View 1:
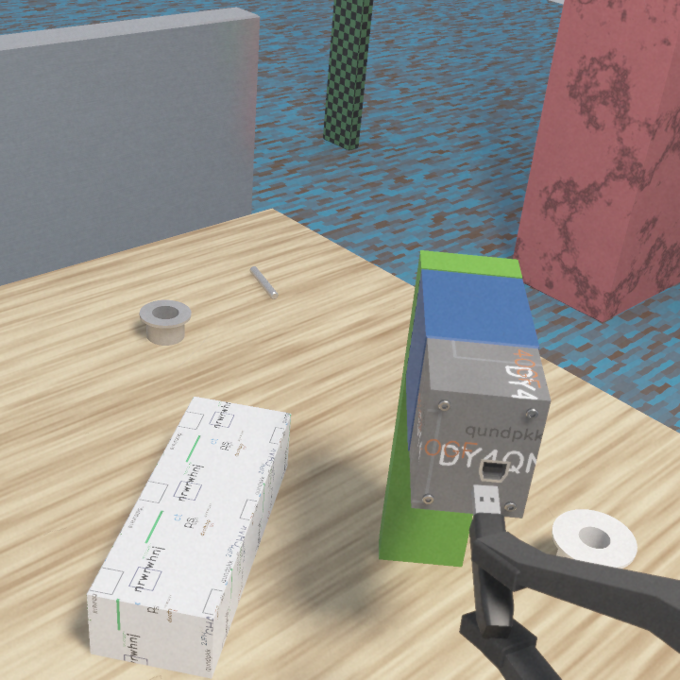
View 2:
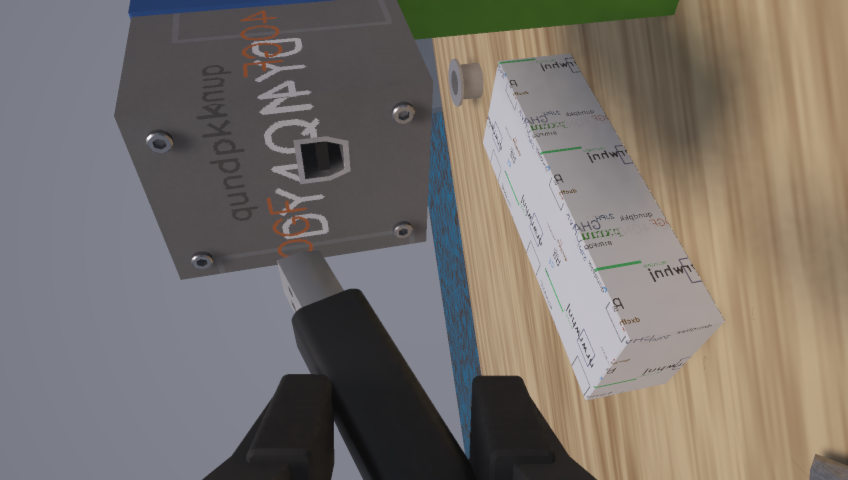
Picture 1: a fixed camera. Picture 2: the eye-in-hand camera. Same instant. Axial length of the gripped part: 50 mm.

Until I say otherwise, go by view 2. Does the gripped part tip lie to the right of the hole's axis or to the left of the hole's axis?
left

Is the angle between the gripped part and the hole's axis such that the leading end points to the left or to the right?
left

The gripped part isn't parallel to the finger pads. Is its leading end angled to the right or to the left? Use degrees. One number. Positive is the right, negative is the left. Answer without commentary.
-28.3

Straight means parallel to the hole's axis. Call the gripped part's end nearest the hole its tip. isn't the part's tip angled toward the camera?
no

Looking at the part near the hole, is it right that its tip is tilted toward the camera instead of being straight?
No

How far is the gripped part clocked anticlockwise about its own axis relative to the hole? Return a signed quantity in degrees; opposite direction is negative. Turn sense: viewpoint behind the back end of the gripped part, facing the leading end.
0.0

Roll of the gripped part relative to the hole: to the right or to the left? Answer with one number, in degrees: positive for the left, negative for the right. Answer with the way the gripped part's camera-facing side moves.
0.0

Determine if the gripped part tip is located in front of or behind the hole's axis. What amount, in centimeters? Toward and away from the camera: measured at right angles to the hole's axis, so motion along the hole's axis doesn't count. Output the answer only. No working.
0.6 cm behind

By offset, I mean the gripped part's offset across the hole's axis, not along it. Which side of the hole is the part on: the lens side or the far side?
the far side

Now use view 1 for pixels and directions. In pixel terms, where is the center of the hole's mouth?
(493, 471)

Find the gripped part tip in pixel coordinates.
(483, 491)

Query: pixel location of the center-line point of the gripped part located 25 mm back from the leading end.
(489, 557)

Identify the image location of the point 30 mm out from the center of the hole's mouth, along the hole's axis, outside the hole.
(502, 529)

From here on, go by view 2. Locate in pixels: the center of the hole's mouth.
(323, 159)

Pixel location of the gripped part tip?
(300, 268)

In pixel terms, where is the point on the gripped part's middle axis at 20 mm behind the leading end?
(349, 354)

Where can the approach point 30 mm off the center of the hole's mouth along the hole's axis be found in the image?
(347, 281)

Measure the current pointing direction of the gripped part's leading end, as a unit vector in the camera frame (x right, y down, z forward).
[-0.49, -0.62, 0.62]

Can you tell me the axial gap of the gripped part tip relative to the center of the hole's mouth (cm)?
2.0

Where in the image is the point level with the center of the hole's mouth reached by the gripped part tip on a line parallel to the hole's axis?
(290, 190)

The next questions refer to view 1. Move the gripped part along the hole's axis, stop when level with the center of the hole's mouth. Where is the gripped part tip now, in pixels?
(478, 454)

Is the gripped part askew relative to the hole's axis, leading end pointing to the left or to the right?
right

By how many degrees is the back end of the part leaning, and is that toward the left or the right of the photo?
1.8°, toward the left.
